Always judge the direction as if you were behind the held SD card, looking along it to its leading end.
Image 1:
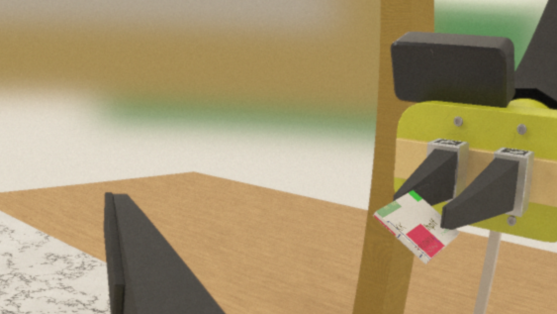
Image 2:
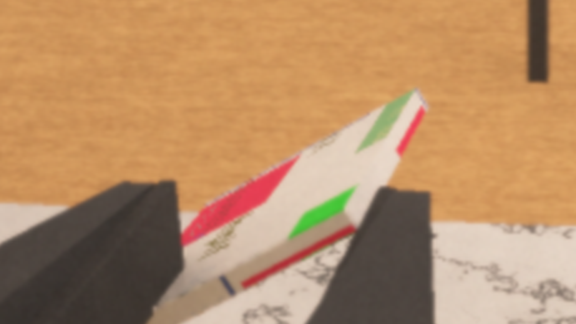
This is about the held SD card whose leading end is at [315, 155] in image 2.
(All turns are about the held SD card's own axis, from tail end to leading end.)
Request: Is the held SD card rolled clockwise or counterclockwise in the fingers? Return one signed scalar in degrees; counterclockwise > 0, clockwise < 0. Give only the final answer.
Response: 30

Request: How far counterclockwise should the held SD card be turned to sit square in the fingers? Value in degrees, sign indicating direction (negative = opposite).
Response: -30
